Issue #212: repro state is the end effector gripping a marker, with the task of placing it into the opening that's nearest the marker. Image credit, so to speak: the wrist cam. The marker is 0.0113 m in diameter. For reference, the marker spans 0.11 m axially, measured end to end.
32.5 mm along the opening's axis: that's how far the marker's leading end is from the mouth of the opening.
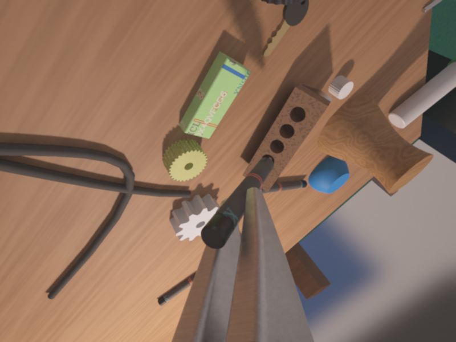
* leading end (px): (270, 158)
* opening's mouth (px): (276, 146)
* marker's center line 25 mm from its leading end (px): (263, 168)
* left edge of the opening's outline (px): (269, 145)
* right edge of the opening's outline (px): (284, 147)
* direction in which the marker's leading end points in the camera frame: [0.36, -0.34, 0.87]
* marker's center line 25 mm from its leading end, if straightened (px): (261, 169)
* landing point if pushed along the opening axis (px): (280, 146)
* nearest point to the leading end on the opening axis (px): (266, 158)

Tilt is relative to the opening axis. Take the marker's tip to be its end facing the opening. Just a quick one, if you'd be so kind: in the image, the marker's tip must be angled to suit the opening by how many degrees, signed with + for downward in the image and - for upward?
-2°

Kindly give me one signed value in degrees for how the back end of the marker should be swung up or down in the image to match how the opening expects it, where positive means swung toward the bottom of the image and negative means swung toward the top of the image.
+2°

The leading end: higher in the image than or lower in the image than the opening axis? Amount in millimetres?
1 mm higher
